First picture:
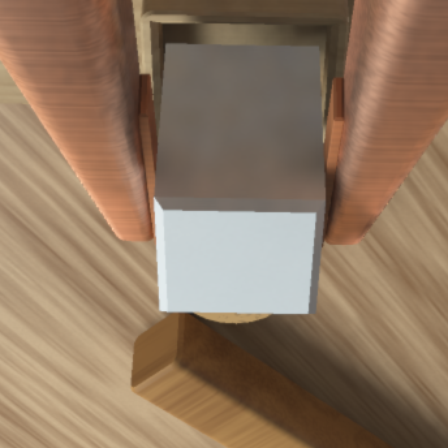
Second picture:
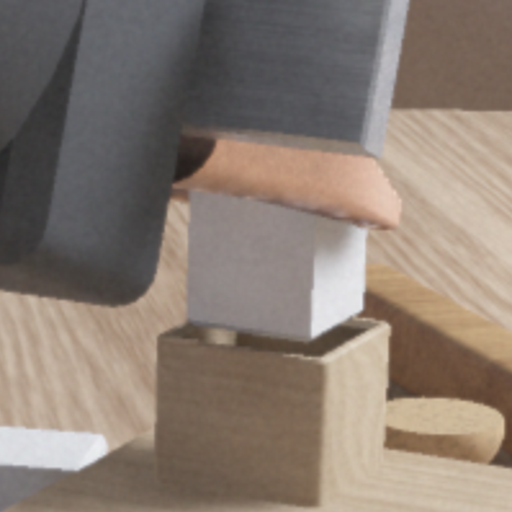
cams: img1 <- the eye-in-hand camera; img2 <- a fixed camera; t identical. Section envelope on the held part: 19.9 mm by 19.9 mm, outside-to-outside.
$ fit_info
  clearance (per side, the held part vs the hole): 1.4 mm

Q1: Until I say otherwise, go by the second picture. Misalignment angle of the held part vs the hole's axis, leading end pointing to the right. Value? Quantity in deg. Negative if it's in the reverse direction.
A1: 0
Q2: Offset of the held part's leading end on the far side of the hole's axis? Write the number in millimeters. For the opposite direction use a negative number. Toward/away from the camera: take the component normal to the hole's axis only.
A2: -0.7
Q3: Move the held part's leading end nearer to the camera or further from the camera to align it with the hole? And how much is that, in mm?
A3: further, 0.7 mm
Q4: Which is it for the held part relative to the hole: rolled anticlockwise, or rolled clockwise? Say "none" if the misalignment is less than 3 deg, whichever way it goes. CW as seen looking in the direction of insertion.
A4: none
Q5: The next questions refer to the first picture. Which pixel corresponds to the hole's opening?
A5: (243, 97)
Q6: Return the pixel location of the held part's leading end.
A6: (241, 99)
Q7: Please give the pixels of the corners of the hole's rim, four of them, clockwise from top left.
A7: (157, 27), (331, 30), (321, 160), (163, 157)
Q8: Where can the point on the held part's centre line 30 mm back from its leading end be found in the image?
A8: (238, 259)
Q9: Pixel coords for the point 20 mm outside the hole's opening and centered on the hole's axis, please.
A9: (241, 198)
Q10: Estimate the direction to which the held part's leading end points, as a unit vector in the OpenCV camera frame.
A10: [0.01, -0.77, 0.64]
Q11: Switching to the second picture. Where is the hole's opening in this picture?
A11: (275, 329)
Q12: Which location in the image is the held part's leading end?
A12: (275, 321)
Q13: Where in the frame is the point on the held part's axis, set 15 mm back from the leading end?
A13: (278, 221)
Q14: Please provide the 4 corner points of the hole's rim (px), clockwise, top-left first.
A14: (173, 335), (237, 303), (373, 323), (315, 356)
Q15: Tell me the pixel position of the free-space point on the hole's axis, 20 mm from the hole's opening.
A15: (279, 195)
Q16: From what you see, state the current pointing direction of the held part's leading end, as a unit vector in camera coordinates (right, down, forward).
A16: [-0.05, 0.95, 0.32]
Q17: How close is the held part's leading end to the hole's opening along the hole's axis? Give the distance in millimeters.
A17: 1.3 mm
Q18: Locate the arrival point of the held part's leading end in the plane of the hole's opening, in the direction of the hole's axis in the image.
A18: (275, 330)
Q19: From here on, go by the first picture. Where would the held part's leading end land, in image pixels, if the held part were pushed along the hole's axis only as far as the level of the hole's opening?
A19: (241, 93)
